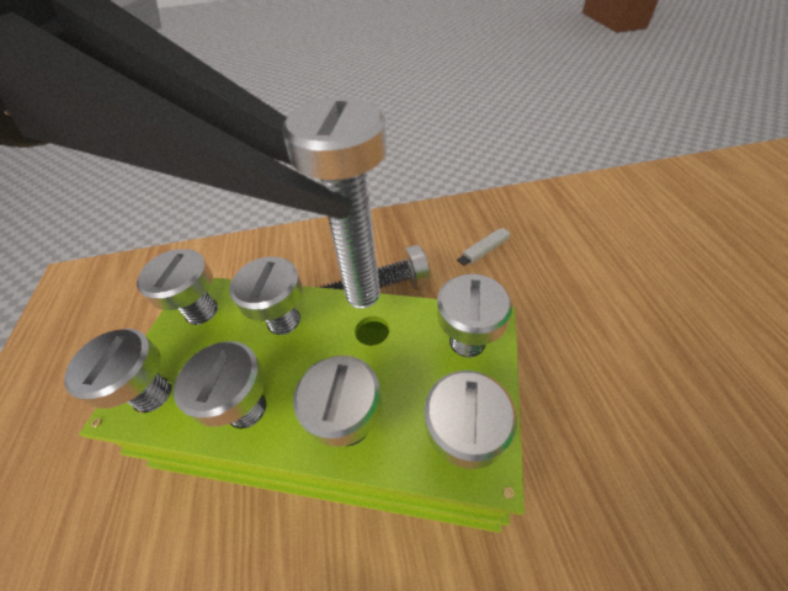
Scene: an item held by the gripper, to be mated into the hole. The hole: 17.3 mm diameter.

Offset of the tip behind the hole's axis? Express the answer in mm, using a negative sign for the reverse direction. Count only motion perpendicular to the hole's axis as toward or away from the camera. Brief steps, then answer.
Tip at (363, 295), hole at (372, 330)
Gap along the axis ≈ 19.9 mm
Pushed straight in, it lands at (367, 319)
Its miss has a component of 11.3 px away from the viewer
Scale that way ≈ 1.67 px/mm
Offset = 11.3 / 1.67 = 6.8 mm
=> +6.8

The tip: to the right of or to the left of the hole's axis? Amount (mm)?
left, 1.1 mm
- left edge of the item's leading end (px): (347, 298)
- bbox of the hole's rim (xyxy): [354, 315, 389, 345]
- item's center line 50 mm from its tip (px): (348, 210)
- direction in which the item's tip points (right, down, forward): [0.04, 0.64, 0.76]
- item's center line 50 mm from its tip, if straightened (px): (346, 210)
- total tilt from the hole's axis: 1 degree
